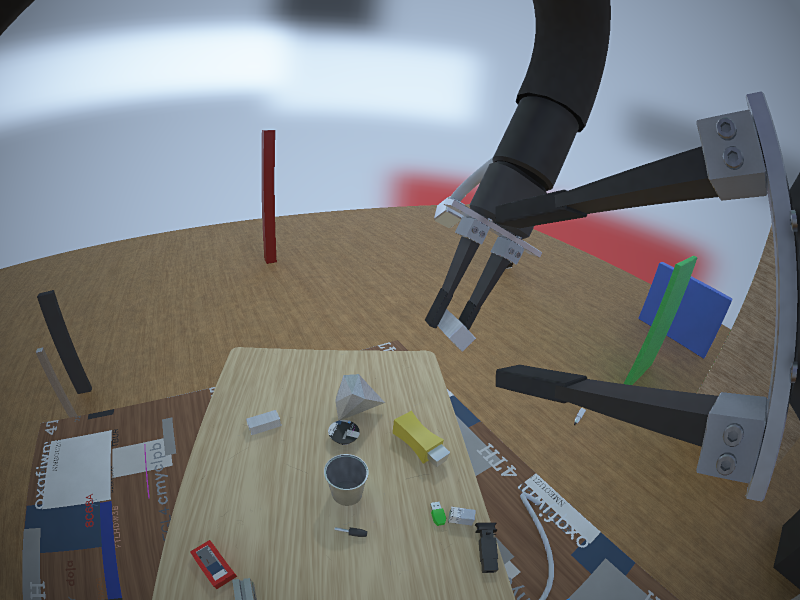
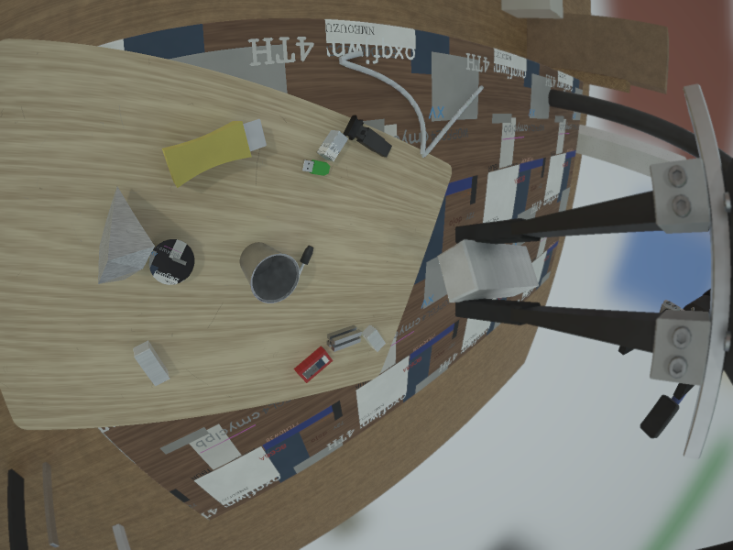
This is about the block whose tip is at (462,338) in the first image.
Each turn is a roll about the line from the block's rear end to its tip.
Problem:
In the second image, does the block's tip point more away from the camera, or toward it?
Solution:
Away

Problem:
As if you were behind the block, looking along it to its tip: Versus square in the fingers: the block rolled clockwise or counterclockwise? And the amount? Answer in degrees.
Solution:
Counterclockwise, 21°

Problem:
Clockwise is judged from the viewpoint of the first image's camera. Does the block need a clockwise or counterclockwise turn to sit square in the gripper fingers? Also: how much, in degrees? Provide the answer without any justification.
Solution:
Counterclockwise, 21°

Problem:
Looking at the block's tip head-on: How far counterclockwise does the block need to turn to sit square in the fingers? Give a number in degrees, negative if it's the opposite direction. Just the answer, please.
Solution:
+21
